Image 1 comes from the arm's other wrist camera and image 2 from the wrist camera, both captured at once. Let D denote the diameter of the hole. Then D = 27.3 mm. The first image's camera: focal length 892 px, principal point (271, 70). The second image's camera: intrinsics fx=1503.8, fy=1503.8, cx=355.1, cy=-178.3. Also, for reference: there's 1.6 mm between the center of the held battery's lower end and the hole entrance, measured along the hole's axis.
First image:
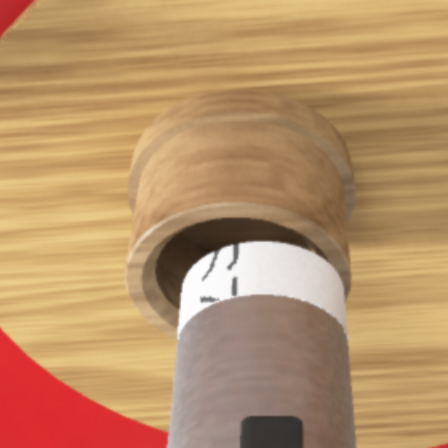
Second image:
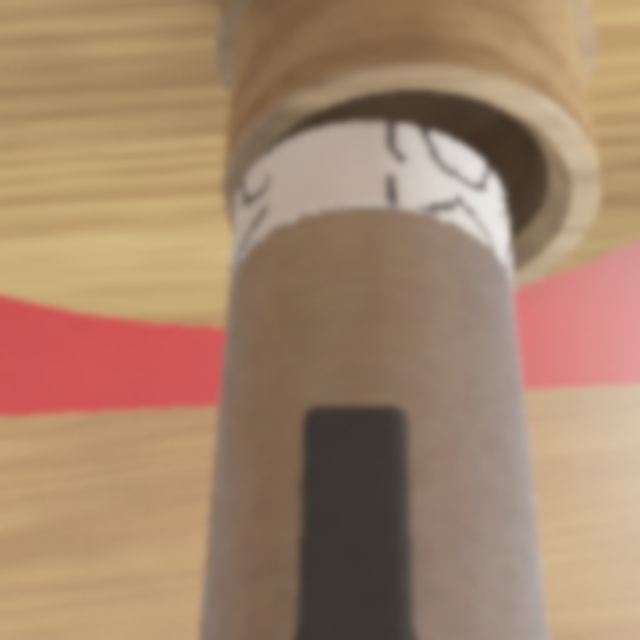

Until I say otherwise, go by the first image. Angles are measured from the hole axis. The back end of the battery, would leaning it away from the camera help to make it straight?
No
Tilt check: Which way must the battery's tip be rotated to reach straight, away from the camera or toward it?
The tip must be rotated 2° away from the camera.
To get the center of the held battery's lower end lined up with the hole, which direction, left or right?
Left
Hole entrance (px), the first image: (238, 284)
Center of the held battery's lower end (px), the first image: (263, 293)
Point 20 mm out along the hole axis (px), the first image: (234, 394)
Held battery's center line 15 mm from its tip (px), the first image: (262, 376)
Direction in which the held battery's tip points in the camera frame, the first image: [0.00, -0.62, 0.78]
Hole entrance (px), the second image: (411, 200)
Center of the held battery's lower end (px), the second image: (369, 213)
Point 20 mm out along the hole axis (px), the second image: (418, 385)
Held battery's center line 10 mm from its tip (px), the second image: (370, 300)
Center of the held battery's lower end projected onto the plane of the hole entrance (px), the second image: (369, 199)
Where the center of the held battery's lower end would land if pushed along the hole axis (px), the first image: (263, 285)
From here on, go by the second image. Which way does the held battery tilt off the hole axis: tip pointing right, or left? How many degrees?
0 degrees
